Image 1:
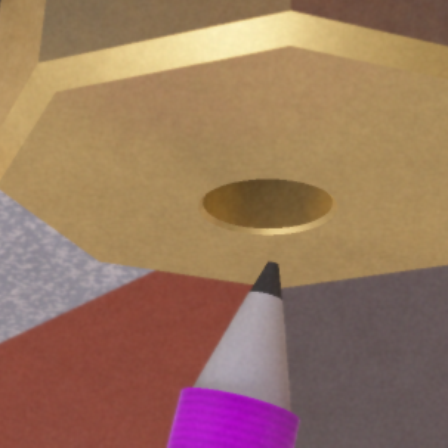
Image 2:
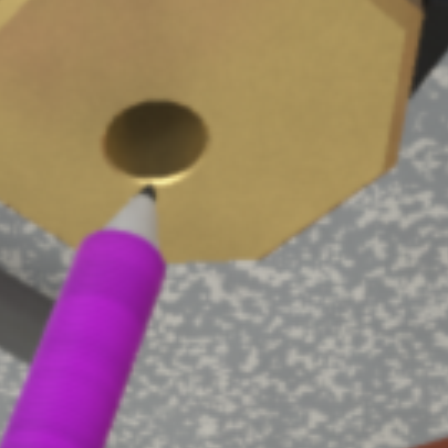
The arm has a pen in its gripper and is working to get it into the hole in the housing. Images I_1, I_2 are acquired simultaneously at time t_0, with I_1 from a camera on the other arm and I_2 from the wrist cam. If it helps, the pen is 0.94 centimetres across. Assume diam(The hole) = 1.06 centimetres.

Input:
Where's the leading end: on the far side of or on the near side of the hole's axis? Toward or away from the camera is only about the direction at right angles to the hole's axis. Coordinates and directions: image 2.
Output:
Far side
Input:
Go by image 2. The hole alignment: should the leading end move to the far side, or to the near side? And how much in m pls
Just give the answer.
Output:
0.002 m to the near side
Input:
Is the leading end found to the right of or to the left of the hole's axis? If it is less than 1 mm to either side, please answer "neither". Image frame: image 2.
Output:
neither
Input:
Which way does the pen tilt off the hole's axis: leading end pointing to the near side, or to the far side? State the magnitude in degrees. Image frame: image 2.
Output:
0°
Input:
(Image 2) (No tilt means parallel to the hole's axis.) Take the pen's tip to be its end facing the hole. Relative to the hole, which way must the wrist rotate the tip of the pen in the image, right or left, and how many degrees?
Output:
Left, 14 degrees
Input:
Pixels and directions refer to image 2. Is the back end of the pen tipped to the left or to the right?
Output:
left
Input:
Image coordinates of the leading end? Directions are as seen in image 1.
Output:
(273, 263)
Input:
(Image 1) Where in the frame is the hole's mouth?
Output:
(267, 208)
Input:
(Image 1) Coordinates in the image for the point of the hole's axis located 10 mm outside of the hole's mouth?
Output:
(267, 330)
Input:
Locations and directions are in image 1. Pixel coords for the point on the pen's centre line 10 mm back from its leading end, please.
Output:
(244, 388)
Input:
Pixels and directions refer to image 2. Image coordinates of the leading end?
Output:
(150, 186)
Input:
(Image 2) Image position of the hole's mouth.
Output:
(155, 143)
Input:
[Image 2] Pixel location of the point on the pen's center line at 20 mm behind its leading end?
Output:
(97, 326)
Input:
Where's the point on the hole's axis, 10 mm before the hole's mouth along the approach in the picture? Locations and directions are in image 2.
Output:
(153, 211)
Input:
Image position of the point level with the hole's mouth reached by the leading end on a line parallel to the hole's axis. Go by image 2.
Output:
(151, 161)
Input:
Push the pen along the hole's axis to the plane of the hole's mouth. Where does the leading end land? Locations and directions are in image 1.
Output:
(273, 219)
